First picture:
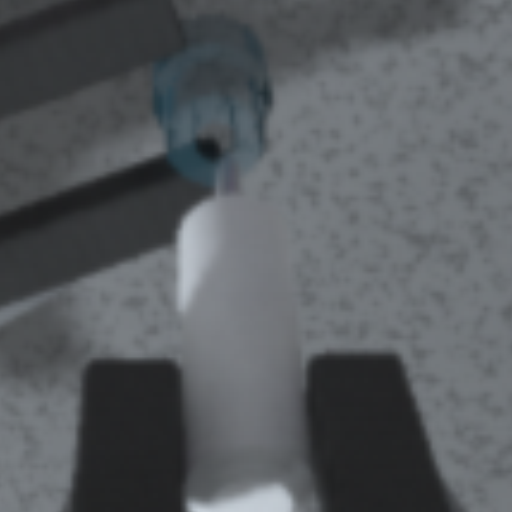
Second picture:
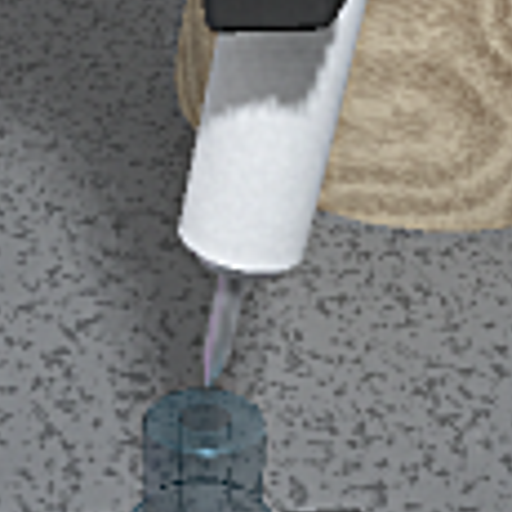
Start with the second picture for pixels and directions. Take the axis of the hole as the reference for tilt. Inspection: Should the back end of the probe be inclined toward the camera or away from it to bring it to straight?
The back end should be inclined 2.7° away from the camera.

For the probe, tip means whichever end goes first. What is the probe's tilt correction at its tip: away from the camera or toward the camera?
The tip needs 2.7° toward the camera.

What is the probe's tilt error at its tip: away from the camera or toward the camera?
The tip is off by 2.7° away from the camera.

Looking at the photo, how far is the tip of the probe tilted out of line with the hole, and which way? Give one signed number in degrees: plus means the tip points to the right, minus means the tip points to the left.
-9.7°

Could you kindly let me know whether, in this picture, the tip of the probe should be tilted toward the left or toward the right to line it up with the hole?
The tip should be tilted toward the right.

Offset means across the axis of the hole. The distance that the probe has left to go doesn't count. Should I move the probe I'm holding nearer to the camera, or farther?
I should move it nearer.

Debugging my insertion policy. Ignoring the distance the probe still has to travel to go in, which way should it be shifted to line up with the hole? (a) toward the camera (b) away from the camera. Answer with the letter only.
a

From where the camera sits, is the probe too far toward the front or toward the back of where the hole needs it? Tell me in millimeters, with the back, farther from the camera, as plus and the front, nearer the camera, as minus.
+1 mm
